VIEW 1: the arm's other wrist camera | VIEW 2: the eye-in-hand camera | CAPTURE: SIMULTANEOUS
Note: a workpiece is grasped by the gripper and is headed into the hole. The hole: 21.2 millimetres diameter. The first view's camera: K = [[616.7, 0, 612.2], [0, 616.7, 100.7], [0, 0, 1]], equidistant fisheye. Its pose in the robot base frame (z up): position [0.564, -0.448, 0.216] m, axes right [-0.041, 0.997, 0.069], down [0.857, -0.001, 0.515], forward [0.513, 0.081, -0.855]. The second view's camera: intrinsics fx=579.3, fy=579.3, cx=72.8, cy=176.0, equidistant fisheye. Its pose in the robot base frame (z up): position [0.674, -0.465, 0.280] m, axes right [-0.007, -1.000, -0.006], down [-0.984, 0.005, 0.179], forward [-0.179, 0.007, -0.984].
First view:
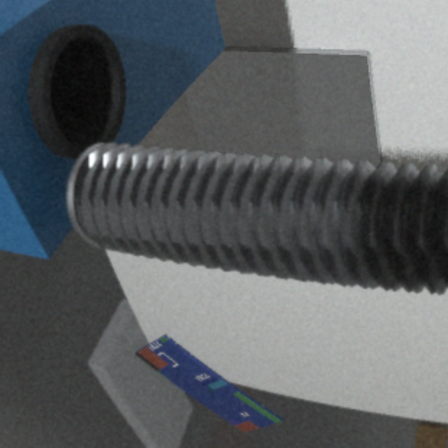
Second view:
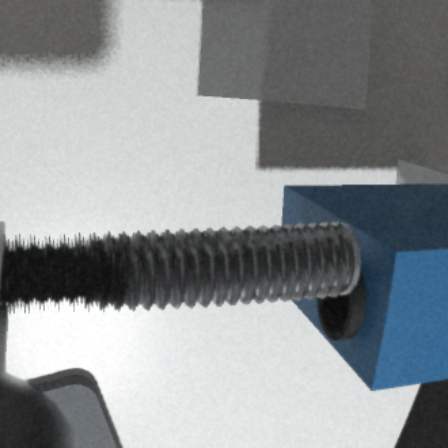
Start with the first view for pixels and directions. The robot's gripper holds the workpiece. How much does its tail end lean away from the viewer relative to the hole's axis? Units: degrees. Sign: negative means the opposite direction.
-3
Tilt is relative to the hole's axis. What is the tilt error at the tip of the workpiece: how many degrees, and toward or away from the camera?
3° away from the camera
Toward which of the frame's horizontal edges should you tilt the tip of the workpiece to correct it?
Toward the bottom edge
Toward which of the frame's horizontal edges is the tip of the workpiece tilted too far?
Toward the top edge
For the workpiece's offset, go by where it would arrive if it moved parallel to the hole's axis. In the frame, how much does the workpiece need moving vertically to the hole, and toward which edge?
19.0 mm, toward the top edge
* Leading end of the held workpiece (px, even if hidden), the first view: (99, 194)
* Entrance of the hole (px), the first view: (87, 92)
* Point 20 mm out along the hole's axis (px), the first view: (162, 91)
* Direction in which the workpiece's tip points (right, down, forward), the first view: [-1.00, -0.03, -0.03]
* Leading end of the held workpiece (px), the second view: (343, 258)
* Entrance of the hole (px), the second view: (333, 297)
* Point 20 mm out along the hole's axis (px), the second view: (270, 301)
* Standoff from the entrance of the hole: 3.8 mm
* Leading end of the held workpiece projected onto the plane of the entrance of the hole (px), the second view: (356, 257)
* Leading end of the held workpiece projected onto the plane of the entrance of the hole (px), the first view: (86, 193)
